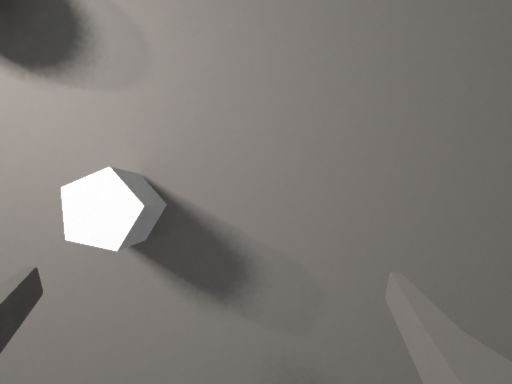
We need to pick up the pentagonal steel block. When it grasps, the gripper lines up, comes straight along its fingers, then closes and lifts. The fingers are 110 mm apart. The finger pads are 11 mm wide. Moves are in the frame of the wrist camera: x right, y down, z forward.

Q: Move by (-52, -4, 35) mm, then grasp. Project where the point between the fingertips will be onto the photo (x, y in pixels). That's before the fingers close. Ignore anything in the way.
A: (97, 253)

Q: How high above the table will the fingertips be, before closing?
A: 42 mm

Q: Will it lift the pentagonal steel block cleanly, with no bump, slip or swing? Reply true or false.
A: false

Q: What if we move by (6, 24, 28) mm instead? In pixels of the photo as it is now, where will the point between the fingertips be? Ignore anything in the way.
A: (237, 326)
